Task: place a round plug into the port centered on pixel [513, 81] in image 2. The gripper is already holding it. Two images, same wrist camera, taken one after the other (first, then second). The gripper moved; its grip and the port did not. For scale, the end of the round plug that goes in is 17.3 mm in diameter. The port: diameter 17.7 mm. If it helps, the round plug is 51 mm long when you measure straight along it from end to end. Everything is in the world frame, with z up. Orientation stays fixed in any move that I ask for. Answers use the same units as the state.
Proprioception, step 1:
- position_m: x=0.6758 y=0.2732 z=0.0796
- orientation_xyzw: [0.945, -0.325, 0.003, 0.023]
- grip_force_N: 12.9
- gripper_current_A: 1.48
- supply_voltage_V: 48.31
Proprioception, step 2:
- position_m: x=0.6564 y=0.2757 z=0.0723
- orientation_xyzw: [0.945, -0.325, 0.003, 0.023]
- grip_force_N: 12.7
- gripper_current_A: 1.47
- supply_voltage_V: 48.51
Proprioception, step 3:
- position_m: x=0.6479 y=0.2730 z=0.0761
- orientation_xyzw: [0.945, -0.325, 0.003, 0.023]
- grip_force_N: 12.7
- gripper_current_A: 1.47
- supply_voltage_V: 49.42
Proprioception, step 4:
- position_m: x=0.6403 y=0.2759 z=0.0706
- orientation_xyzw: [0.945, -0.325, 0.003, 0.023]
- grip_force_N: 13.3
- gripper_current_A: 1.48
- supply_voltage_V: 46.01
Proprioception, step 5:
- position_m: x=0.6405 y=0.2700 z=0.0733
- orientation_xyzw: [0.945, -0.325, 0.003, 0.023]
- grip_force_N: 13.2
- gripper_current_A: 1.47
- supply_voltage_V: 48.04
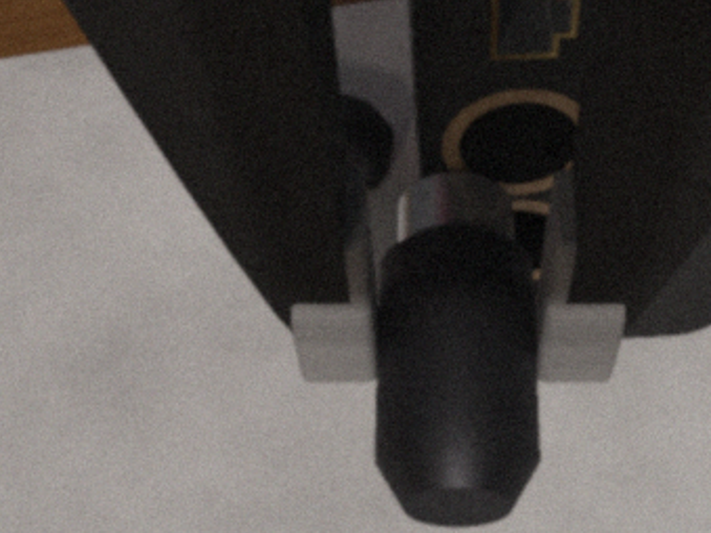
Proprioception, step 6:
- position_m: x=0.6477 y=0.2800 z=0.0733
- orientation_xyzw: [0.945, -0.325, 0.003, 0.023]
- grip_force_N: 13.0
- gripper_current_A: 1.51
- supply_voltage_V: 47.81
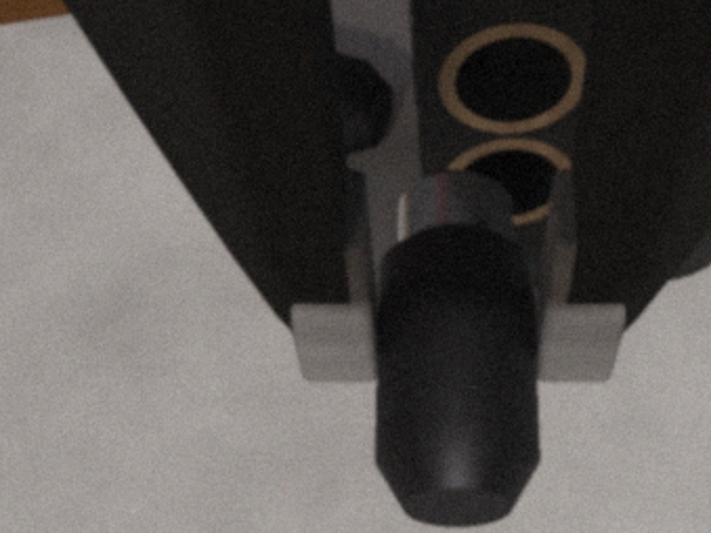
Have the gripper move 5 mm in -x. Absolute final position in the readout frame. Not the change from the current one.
x=0.6427 y=0.2800 z=0.0733

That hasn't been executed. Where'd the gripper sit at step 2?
x=0.6564 y=0.2757 z=0.0723
